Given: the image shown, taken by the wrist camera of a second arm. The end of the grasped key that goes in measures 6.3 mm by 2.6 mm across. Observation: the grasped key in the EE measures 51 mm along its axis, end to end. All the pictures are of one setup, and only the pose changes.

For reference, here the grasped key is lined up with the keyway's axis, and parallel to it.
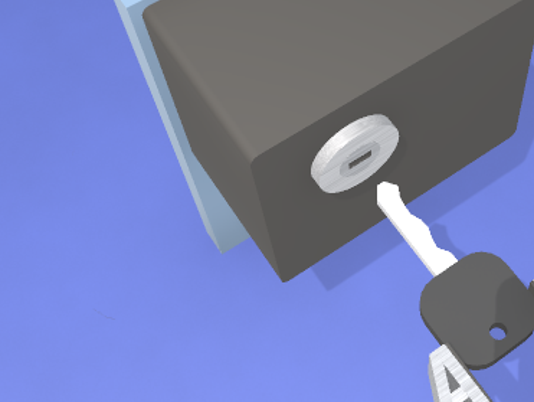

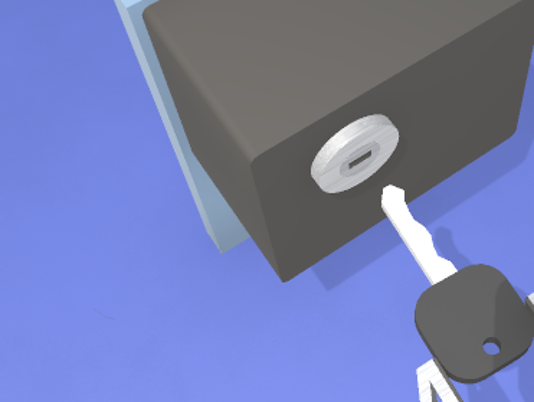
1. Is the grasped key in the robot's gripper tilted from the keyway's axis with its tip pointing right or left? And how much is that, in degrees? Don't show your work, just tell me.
5° right

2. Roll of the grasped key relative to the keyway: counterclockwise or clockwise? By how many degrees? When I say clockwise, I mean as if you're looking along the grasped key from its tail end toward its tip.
1° clockwise

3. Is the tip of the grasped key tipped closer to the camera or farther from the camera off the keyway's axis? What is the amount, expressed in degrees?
1° farther

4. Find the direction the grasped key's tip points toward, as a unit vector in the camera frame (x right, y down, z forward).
[-0.52, -0.73, 0.44]

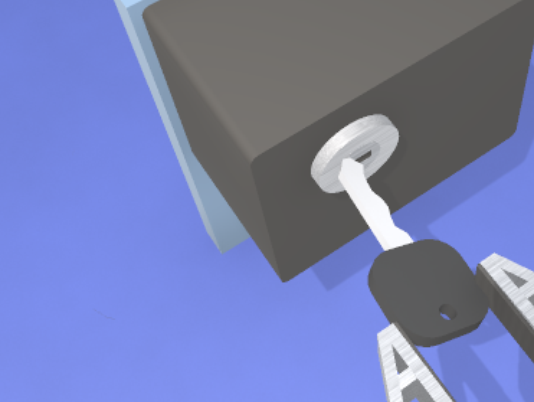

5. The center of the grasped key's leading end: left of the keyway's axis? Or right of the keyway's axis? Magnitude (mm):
3 mm left

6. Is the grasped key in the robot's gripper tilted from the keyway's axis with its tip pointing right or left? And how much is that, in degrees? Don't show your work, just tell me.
4° right

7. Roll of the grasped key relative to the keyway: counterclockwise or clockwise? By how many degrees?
23° clockwise

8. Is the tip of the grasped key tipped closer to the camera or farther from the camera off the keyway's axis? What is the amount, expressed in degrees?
6° farther

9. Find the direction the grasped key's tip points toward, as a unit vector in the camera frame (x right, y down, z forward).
[-0.51, -0.69, 0.51]
